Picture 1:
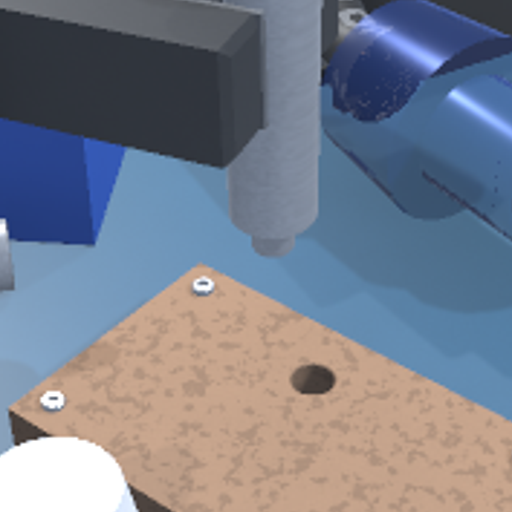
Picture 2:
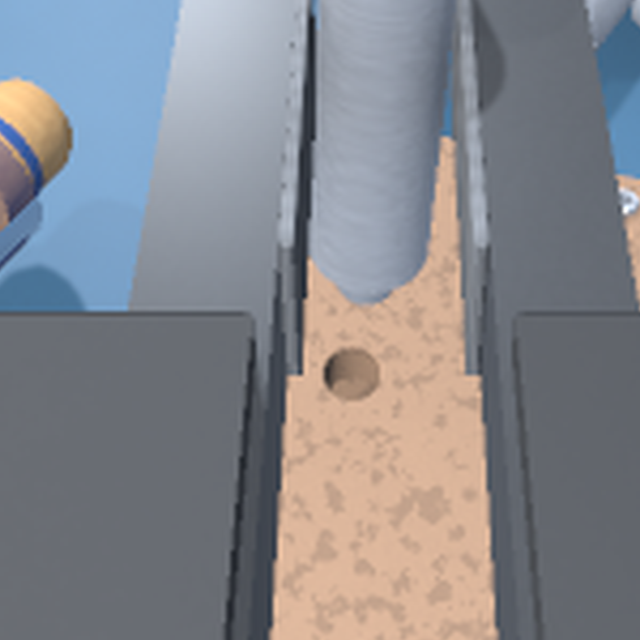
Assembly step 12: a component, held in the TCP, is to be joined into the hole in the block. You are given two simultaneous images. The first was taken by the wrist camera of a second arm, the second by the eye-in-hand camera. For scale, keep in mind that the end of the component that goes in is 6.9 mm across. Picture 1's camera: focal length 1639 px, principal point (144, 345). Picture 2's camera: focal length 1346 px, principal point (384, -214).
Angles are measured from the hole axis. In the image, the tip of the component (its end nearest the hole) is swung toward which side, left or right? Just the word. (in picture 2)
left
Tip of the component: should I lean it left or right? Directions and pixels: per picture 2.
Right.
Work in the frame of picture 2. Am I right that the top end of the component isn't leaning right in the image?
No
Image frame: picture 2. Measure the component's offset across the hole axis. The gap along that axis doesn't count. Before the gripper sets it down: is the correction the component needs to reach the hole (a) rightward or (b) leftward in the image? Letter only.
b
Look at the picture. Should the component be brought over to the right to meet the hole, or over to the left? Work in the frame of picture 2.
left
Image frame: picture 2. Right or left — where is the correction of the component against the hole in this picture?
Left
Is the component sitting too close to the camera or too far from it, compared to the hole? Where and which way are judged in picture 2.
Too close
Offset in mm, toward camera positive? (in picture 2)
6.4 mm
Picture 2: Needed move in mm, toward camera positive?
-6.4 mm
